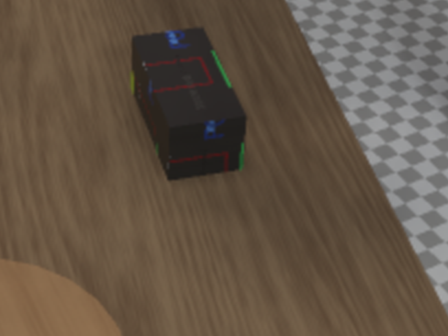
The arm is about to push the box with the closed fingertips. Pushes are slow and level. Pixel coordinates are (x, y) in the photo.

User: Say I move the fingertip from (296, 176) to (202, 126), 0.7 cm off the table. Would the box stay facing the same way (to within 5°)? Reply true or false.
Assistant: false
